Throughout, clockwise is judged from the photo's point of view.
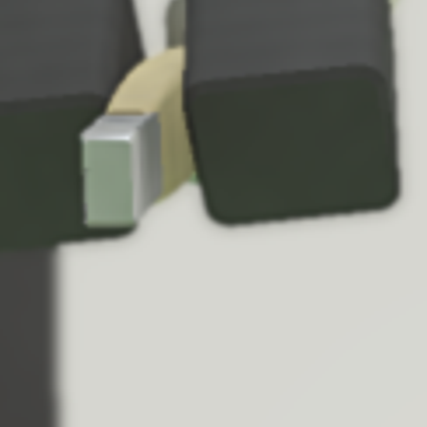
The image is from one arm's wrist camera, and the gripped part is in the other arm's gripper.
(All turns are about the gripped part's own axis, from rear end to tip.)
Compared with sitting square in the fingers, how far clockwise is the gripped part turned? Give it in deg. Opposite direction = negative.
6
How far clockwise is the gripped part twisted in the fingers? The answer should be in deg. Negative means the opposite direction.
6
